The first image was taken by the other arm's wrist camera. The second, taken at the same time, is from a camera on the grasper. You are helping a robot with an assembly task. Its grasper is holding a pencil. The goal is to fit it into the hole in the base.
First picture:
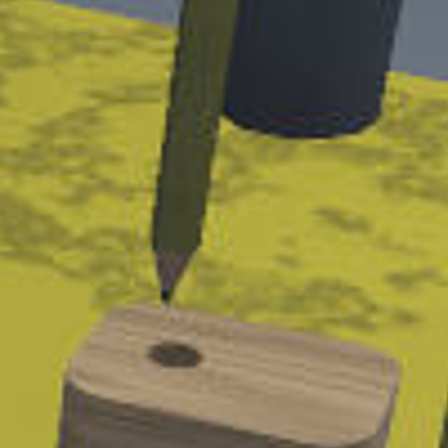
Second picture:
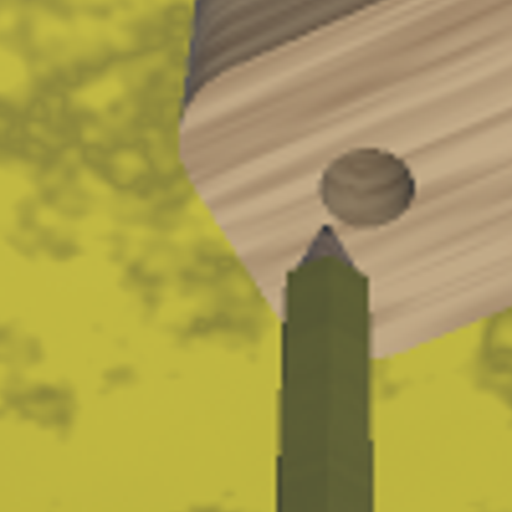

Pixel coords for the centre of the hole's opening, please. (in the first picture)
[174, 355]
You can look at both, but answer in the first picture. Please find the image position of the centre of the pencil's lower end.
[165, 302]
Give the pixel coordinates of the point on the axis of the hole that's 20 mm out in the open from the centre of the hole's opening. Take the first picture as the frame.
[193, 226]
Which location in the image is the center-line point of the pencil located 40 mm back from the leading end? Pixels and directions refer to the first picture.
[205, 29]
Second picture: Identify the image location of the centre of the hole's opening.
[367, 188]
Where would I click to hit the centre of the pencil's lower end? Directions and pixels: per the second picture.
[326, 228]
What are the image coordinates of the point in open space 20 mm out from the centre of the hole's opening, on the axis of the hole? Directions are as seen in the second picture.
[370, 327]
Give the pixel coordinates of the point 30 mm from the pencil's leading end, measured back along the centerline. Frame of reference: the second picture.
[324, 462]
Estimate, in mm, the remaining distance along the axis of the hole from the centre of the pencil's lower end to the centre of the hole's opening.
6.9 mm
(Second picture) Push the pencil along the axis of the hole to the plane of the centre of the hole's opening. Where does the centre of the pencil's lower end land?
[327, 183]
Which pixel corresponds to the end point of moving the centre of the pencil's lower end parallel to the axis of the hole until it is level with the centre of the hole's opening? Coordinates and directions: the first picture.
[159, 345]
